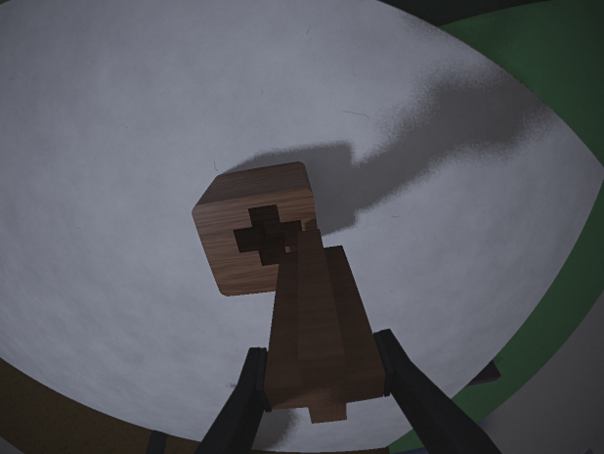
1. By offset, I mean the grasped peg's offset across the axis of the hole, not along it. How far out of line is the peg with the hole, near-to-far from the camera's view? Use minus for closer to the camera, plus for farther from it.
+10 mm

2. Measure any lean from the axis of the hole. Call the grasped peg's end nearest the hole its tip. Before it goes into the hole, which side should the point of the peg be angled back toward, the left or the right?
It should be angled back toward the left.

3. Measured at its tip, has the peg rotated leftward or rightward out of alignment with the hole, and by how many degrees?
Rightward, 2°

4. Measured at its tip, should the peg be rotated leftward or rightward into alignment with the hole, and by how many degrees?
Leftward, 2°

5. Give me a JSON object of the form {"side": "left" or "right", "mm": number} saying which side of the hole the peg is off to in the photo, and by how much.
{"side": "right", "mm": 25}

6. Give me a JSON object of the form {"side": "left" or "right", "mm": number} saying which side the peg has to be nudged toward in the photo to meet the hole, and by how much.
{"side": "left", "mm": 25}

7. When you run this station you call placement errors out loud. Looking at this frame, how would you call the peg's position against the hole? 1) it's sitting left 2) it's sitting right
2

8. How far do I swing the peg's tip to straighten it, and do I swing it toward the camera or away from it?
8°, toward the camera
